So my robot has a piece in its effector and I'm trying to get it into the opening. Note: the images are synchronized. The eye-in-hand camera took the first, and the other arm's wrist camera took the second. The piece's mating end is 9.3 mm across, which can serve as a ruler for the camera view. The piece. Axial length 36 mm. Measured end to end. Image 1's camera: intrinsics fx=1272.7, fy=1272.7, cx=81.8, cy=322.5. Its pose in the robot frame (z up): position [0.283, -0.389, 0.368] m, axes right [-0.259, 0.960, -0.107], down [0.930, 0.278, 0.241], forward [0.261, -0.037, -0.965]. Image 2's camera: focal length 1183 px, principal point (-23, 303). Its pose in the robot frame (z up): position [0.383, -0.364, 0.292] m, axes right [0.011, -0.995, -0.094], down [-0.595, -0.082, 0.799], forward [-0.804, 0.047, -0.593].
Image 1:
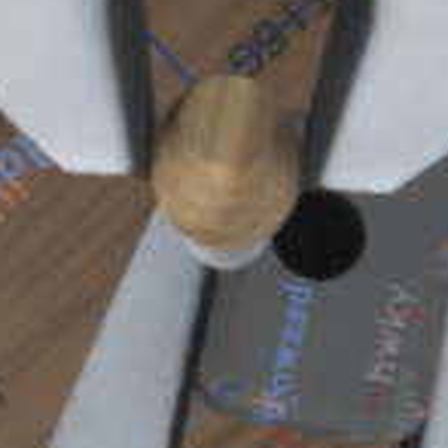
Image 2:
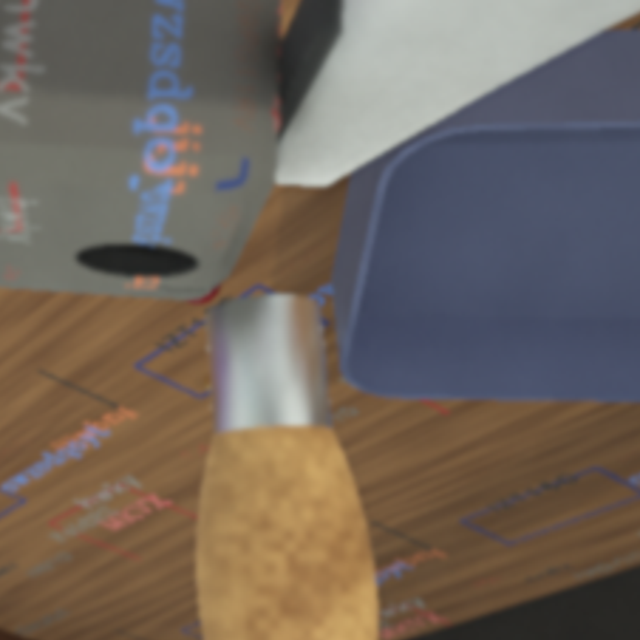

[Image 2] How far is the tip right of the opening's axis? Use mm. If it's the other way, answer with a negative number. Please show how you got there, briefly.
Tip at (261, 308), opening at (136, 261)
Gap along the axis ≈ 4.1 mm
Pushed straight in, it lands at (263, 260)
Its miss has a component of 126.3 px right
Scale that way ≈ 12.02 px/mm
Offset = 126.3 / 12.02 = 10.5 mm
=> +10.5
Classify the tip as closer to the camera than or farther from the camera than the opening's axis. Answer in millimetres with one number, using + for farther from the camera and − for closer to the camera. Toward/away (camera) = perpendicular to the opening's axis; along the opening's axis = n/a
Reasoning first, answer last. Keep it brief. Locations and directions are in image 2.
Image 2: tip at (261, 308), opening at (136, 261)
Image 1: tip at (226, 227), opening at (318, 233)
Let g be the gap along the axis, d the offset away from image 2's camera, and s the offset to the right in image 2
s ≈ 10.5 mm
In image 2 it looks 3.3 mm out along the axis: 0.96 g + 0.28 d - 0.01 s = 3.3
In image 1 it looks -5.9 mm out along the axis: 0.28 g + 0.8 d - 0.53 s = -5.9
Solving: g = 4.1 mm, d = -1.8 mm
=> -1.8
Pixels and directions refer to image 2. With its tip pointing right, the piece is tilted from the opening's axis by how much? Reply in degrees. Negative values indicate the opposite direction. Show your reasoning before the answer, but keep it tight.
Tip at (261, 308)
20 mm back along its center line: (282, 556)
If it were straight, that would be at (252, 555)
The difference has a component of 30.2 px right
At about 13.18 px/mm, that's 30.2 / 13.18 = 2.3 mm
Its rear end leans asin(2.3 / 20) = 7° that way, so its tip points left
=> -7
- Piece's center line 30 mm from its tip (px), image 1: (227, 144)
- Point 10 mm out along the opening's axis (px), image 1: (336, 213)
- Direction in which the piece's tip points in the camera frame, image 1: [0.11, 0.16, 0.98]
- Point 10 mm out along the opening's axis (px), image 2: (129, 375)
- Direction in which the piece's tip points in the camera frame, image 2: [-0.02, -0.97, 0.25]
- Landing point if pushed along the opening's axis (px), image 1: (222, 235)
